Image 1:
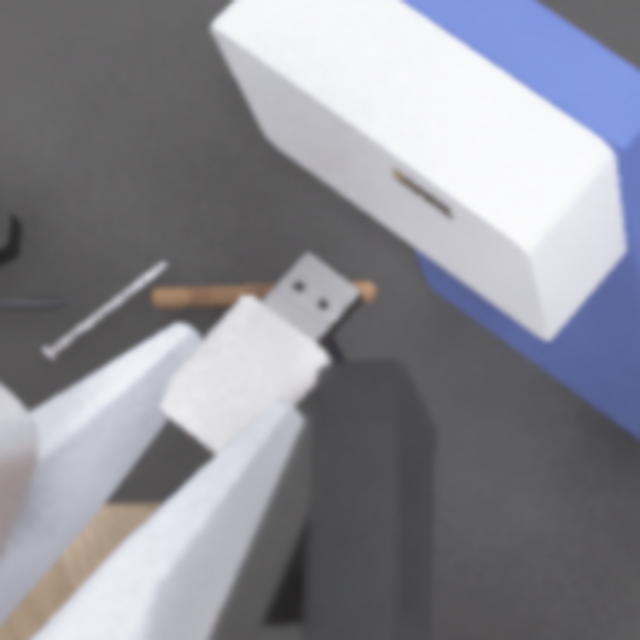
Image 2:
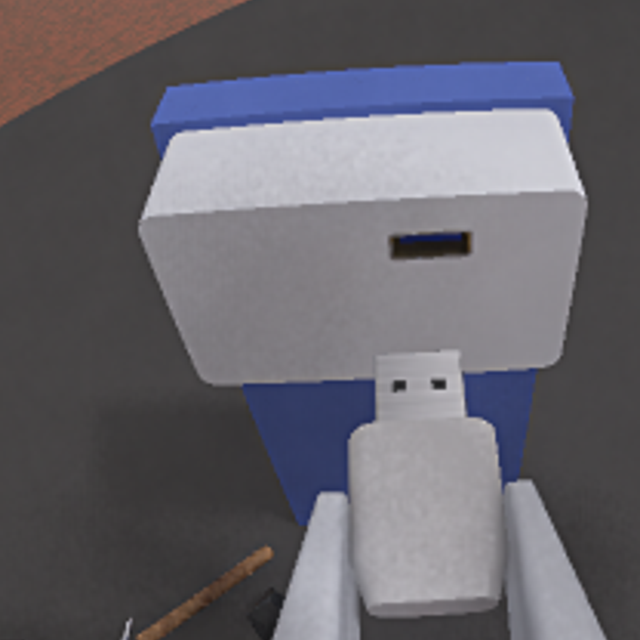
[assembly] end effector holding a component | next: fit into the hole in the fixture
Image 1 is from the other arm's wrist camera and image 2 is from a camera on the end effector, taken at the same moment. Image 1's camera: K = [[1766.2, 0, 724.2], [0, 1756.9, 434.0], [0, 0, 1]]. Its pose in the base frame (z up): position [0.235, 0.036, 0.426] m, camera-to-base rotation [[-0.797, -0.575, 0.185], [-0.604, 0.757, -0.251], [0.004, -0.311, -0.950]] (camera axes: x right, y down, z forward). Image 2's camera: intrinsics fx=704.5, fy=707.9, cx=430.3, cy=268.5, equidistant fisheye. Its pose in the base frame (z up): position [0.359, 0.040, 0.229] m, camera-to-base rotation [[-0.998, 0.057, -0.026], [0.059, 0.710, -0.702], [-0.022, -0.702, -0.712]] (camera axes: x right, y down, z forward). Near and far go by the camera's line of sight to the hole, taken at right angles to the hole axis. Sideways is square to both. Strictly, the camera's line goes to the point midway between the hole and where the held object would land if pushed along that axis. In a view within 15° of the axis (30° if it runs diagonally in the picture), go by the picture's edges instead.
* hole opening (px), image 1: x=422, y=193
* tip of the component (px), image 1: x=336, y=276
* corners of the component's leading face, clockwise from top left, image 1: x=306, y=251, x=360, y=290, x=365, y=300, x=312, y=261
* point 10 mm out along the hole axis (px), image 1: x=384, y=235
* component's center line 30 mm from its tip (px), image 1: x=217, y=408
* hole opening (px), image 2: x=431, y=245
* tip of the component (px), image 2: x=417, y=361
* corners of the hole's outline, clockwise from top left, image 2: x=390, y=236, x=470, y=231, x=470, y=254, x=392, y=258
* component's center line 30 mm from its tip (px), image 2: x=430, y=561
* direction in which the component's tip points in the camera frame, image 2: [-0.06, -0.71, 0.70]
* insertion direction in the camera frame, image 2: [-0.06, -0.71, 0.70]
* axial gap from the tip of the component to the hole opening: 20 mm
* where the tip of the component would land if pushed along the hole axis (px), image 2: x=411, y=262
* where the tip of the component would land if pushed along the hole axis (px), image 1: x=411, y=192
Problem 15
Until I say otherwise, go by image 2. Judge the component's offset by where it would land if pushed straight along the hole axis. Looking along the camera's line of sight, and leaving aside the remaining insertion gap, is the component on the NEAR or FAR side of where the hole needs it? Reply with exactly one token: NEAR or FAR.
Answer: FAR
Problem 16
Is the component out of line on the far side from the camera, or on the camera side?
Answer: On the far side from the camera, 3 mm.
